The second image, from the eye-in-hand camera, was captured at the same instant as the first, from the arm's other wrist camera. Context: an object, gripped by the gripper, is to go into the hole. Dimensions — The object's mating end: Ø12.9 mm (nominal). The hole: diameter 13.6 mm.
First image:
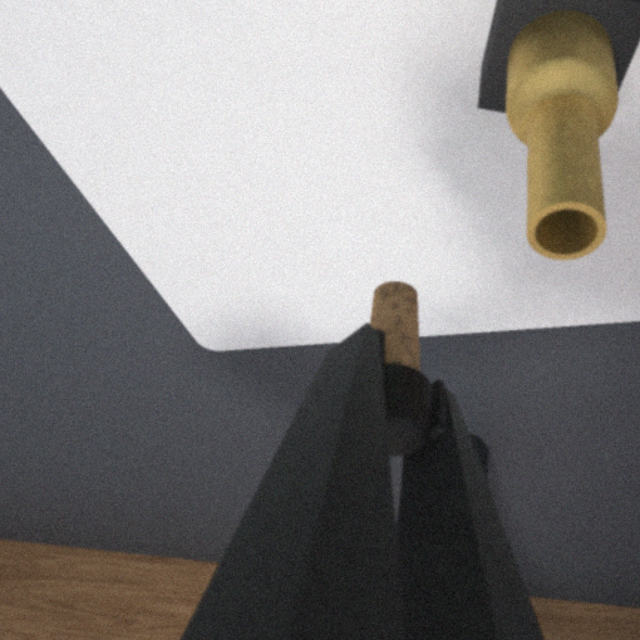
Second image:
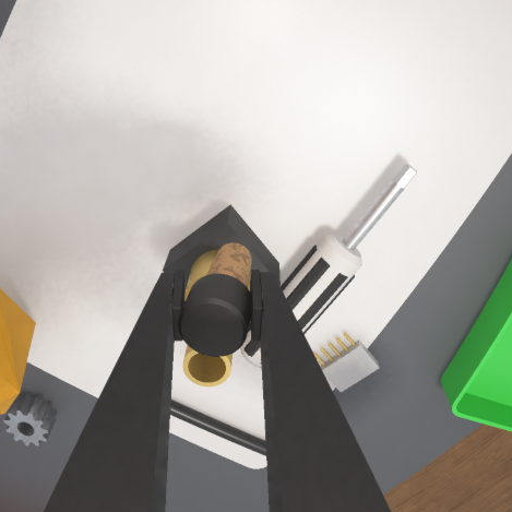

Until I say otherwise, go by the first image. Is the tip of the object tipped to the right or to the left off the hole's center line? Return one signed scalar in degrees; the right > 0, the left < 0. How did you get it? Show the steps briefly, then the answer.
Tip at (395, 295)
30 mm back along its center line: (390, 397)
If it were straight, that would be at (379, 394)
The difference has a component of 11.3 px to the right
At about 4.39 px/mm, that's 11.3 / 4.39 = 2.6 mm
Its back end leans asin(2.6 / 30) = 5° that way, so its tip points to the left
So: -5
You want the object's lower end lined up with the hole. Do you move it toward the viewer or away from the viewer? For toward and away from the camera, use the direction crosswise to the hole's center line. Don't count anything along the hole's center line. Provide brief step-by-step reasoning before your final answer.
The first image: tip at (395, 295), hole at (566, 232)
The second image: tip at (234, 259), hole at (206, 367)
Let g be the gap along the axis, d the offset away from the first image's camera, and s the offset to the right in the first image
s ≈ -38.8 mm
In the first image it looks 12.5 mm out along the axis: 0.68 g + 0.72 d + 0.13 s = 12.5
In the second image it looks -34.9 mm out along the axis: 0.59 g - 0.45 d + 0.67 s = -34.9
Solving: g = 2.0 mm, d = 22.4 mm
So: Toward
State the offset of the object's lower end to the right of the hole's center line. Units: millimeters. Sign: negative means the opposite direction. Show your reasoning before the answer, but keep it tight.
Tip at (395, 295), hole at (566, 232)
Gap along the axis ≈ 2.2 mm
Pushed straight in, it lands at (396, 289)
Its miss has a component of 163.9 px to the left
Scale that way ≈ 4.23 px/mm
Offset = 163.9 / 4.23 = 38.7 mm
So: -38.7
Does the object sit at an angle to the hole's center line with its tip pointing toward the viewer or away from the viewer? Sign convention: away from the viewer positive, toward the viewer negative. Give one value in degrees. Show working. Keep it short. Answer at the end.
If it were straight, the object would be seen about 49° from end-on
It's seen about 51° from end-on
Its back end leans 51 - 49 = 2° away from the viewer, so its tip points toward the viewer
So: -2
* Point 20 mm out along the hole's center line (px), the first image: (568, 299)
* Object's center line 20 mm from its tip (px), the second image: (224, 290)
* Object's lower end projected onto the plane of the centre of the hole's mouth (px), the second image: (234, 256)
